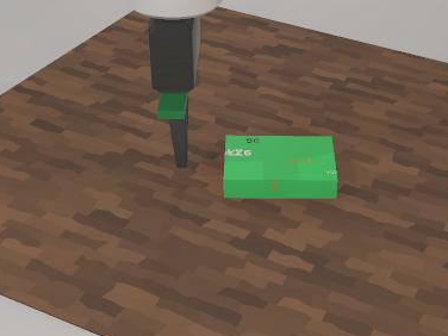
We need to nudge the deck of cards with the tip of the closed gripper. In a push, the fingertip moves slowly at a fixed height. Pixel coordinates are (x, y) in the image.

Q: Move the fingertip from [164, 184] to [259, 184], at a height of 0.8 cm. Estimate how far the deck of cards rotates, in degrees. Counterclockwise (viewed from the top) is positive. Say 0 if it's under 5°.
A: 13
